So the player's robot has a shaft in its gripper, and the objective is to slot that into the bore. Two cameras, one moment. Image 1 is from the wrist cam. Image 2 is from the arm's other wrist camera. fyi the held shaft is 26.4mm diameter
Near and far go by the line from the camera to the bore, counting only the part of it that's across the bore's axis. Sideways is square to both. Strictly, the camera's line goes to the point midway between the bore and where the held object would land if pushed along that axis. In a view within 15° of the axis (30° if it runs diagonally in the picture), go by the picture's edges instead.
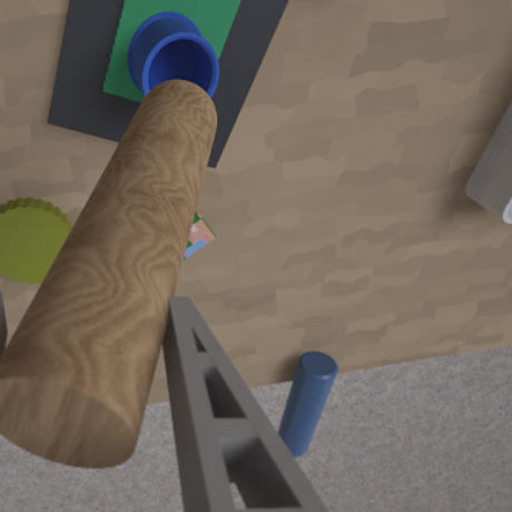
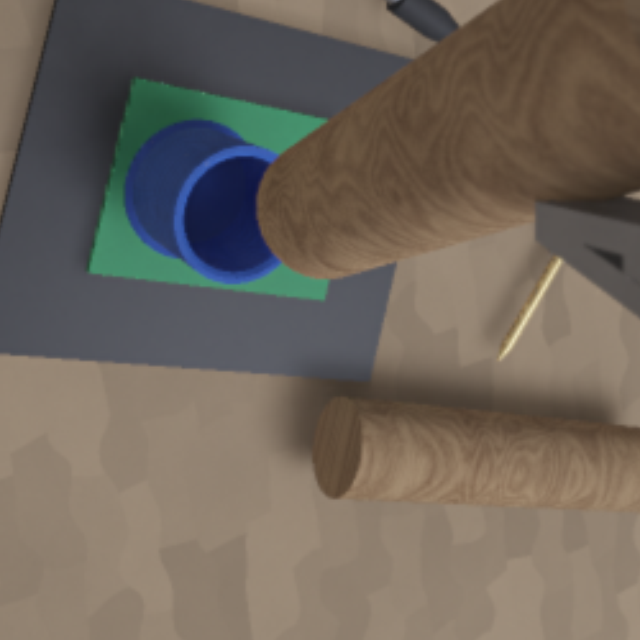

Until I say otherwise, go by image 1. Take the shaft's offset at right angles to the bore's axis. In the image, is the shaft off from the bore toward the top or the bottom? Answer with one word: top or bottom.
bottom
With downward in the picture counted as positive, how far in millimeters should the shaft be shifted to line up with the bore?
-1.5 mm
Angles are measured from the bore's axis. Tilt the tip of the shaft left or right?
Left
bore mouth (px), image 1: (180, 77)
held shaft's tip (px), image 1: (177, 122)
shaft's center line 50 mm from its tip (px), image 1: (145, 202)
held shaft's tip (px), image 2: (325, 208)
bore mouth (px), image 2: (242, 215)
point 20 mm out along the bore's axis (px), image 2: (277, 233)
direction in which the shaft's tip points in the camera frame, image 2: [-0.39, 0.28, 0.88]
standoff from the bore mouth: 47.2 mm
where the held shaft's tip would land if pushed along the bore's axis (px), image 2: (233, 167)
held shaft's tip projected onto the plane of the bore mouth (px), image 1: (153, 82)
